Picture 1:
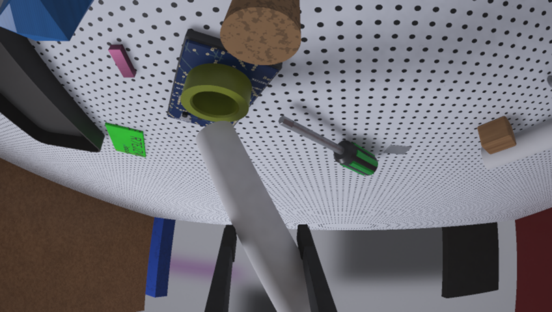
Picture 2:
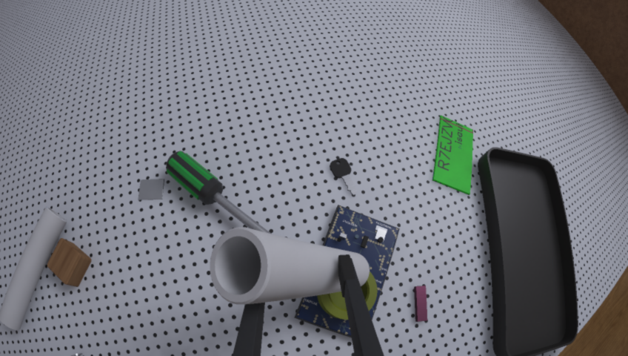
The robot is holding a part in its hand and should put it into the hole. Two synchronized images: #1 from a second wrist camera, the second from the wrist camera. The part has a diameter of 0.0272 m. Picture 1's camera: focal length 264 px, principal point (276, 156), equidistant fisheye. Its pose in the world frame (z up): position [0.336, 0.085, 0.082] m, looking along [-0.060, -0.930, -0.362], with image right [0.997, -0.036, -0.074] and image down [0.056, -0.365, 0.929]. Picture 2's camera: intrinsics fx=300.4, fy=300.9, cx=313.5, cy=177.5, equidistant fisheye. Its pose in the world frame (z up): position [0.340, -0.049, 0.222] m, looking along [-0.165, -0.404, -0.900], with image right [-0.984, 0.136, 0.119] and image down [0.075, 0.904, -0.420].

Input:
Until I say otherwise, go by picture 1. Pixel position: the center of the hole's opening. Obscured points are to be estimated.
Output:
(214, 105)
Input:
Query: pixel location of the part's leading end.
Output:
(214, 134)
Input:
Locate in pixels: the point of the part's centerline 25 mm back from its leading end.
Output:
(229, 165)
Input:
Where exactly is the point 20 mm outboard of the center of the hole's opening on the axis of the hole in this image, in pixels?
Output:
(208, 133)
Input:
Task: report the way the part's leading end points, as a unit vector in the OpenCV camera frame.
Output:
[-0.46, -0.81, 0.37]
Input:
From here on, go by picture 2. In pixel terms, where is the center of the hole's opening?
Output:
(349, 290)
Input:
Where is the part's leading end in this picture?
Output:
(351, 270)
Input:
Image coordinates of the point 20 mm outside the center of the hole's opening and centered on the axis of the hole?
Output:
(355, 288)
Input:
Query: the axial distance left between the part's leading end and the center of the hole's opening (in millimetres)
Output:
14.1 mm
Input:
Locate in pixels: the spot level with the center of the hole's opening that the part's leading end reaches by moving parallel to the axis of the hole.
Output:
(346, 273)
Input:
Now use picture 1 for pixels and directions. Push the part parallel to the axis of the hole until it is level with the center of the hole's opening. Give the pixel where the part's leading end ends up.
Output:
(218, 116)
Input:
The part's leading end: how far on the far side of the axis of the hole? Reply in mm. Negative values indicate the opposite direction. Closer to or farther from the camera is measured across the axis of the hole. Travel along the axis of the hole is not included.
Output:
13.1
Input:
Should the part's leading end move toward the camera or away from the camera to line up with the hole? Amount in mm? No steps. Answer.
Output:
Toward, 13.1 mm
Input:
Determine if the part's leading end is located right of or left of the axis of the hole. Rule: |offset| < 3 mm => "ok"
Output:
Right
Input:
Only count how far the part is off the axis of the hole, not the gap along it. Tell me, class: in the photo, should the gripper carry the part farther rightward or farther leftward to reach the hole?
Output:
It should carry it farther leftward.
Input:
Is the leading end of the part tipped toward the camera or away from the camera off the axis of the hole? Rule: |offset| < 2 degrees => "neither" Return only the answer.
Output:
Away
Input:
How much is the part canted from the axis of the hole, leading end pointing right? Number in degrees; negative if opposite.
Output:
-29.1
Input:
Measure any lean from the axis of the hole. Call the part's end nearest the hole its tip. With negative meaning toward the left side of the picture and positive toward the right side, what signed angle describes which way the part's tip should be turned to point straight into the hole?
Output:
+29.1°
